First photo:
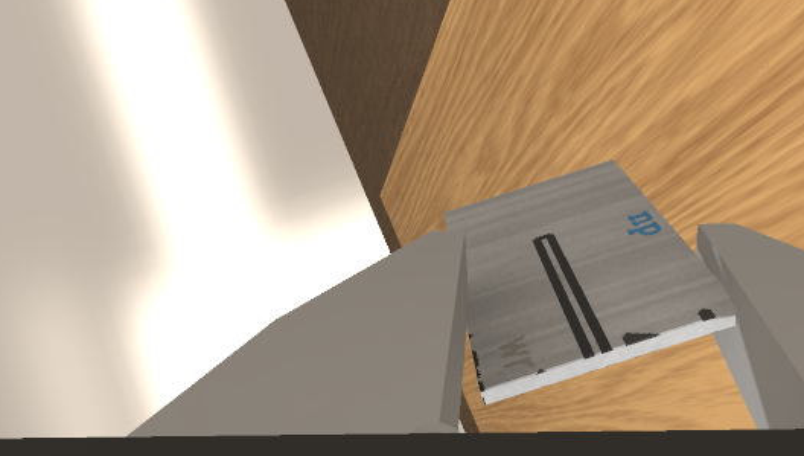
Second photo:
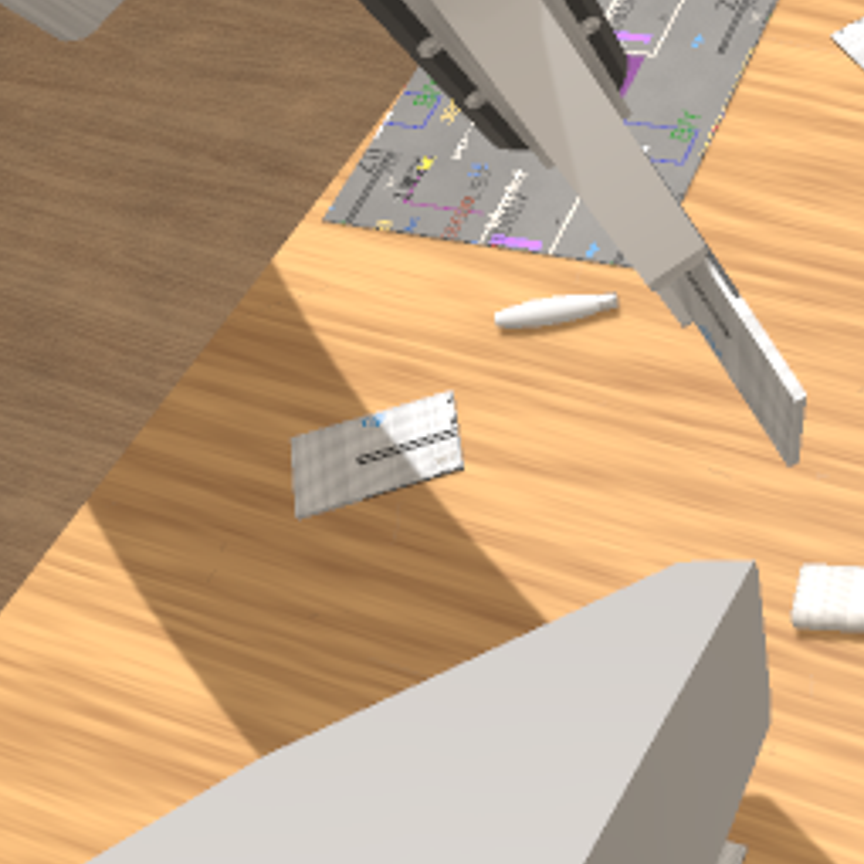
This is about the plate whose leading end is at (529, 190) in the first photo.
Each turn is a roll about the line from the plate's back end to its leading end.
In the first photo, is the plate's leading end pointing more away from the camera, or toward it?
Away
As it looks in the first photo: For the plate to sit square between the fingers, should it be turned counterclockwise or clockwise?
Clockwise
